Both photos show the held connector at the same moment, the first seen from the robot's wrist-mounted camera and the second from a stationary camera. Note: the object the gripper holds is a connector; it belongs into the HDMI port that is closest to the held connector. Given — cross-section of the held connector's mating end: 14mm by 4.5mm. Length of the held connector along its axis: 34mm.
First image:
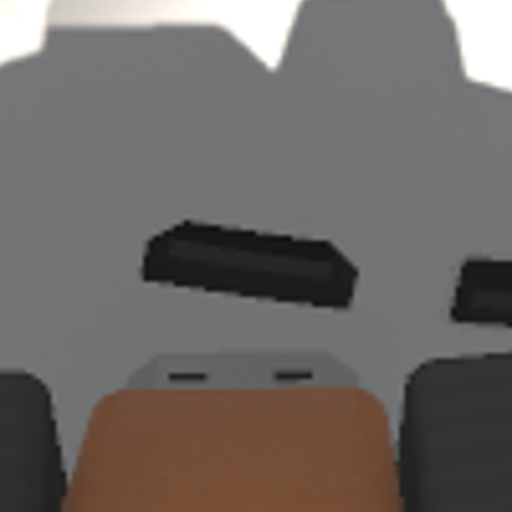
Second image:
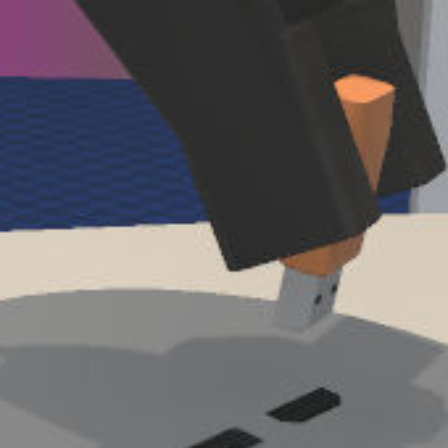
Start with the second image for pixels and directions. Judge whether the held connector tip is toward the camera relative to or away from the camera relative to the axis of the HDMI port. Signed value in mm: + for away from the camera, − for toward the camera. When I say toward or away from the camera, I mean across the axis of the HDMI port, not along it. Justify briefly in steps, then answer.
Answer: The second image: tip at [305, 316], HDMI port at [307, 406]
The first image: tip at [243, 381], HDMI port at [251, 264]
Let g be the gap along the axis, d the offset away from the second image's camera, and s the offset to the right in the second image
s ≈ -2.8 mm
In the second image it looks 12.3 mm out along the axis: 0.91 g + 0.42 d = 12.3
In the first image it looks -1.0 mm across the axis (right is positive): -0.96 d - 0.28 s = -1.0
Solving: g = 12.7 mm, d = 1.9 mm
Answer: 1.9
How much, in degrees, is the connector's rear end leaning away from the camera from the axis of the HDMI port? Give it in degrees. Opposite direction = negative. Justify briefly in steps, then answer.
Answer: If it were straight, the connector would be seen about 68° from end-on
It's seen about 69° from end-on
Its rear end leans 69 - 68 = 1° away from the camera, so its tip points toward the camera
Answer: 1
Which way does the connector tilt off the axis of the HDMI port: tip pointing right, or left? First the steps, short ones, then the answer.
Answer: Tip at [305, 316]
30 mm back along its center line: [352, 115]
If it were straight, that would be at [343, 115]
The difference has a component of 8.5 px right
At about 7.38 px/mm, that's 8.5 / 7.38 = 1.2 mm
Its rear end leans asin(1.2 / 30) = 2° that way, so its tip points left
Answer: left
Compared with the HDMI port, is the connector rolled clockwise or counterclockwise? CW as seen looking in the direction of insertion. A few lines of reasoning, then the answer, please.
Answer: Across its tip, its midline runs from [290, 311] to [319, 322]
Matched to the HDMI port, that would run from [292, 311] to [318, 322]
So it's rolled about 12° counterclockwise
Answer: counterclockwise
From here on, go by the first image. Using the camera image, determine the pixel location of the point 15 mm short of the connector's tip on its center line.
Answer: [236, 489]
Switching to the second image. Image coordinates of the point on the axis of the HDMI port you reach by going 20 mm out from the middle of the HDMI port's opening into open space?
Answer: [333, 278]
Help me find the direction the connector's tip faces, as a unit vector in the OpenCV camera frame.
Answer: [-0.20, 0.91, 0.36]
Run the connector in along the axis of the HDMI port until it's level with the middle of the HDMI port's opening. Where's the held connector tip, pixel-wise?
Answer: [289, 397]
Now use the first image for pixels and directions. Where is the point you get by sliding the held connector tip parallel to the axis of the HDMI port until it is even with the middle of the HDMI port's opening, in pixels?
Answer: [240, 305]
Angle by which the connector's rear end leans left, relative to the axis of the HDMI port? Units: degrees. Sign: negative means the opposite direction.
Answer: 2
